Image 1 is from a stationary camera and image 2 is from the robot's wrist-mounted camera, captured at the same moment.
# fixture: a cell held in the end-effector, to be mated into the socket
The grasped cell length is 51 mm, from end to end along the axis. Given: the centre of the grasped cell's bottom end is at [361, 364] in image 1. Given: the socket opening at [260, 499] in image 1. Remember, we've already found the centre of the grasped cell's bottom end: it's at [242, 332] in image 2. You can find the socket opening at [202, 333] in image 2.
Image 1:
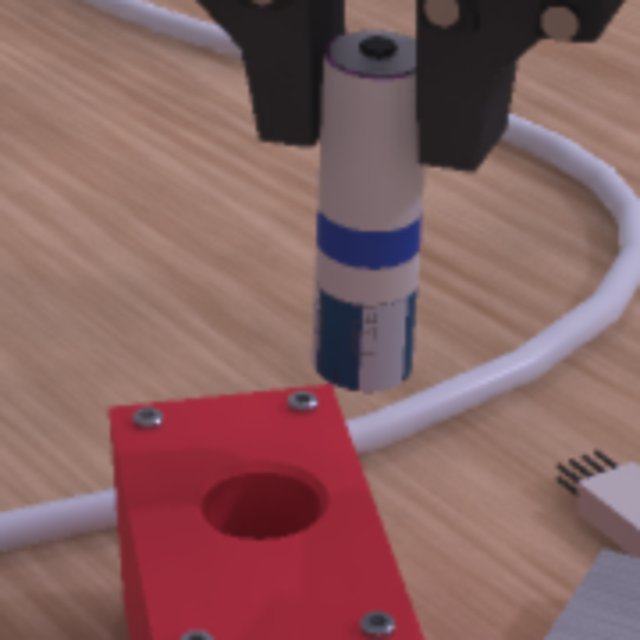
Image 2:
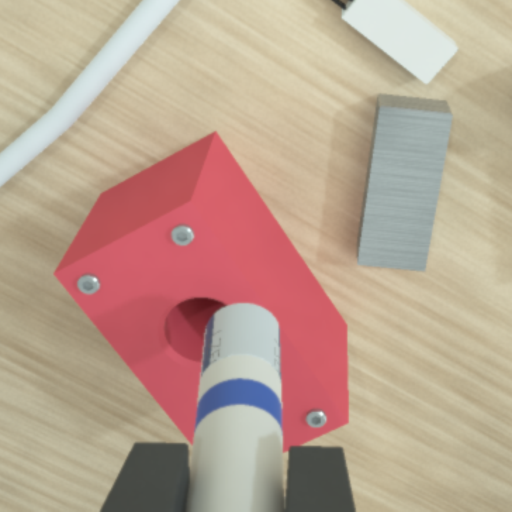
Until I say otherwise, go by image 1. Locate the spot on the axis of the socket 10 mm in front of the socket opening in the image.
[257, 439]
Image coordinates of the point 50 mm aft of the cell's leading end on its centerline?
[378, 52]
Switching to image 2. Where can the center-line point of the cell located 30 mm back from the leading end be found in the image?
[237, 457]
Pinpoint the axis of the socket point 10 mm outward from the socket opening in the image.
[194, 364]
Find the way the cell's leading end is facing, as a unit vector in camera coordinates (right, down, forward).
[-0.09, -0.37, 0.92]
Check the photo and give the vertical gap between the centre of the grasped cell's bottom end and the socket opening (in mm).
16.8 mm
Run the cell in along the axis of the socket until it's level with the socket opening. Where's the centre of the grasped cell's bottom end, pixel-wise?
[251, 282]
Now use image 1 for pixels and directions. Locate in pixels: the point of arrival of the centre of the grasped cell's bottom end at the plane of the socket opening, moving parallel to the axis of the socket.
[364, 465]
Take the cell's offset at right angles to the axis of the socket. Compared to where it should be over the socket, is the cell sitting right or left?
right
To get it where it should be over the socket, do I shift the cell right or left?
left
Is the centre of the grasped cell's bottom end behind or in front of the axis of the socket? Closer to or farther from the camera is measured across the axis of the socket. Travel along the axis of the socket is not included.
behind
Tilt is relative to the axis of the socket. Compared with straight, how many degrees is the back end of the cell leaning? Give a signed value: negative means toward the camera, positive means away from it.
-3.2°
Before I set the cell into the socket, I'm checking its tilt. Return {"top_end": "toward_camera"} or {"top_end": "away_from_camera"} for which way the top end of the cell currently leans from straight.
{"top_end": "toward_camera"}
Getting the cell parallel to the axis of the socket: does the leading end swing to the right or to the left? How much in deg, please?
right, 3.8°
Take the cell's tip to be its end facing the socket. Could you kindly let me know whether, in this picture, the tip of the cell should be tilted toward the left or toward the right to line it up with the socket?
The tip should be tilted toward the right.
